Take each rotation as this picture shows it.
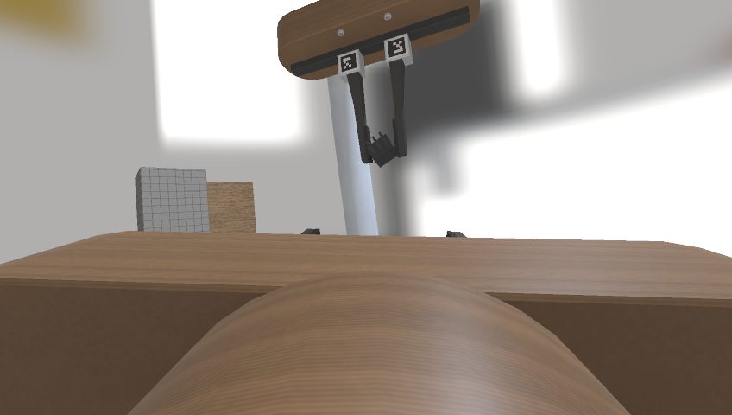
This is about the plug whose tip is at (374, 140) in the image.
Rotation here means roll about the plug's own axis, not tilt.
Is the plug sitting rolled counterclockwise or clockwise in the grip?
counterclockwise

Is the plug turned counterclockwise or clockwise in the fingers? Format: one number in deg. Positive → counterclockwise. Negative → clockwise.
26.5
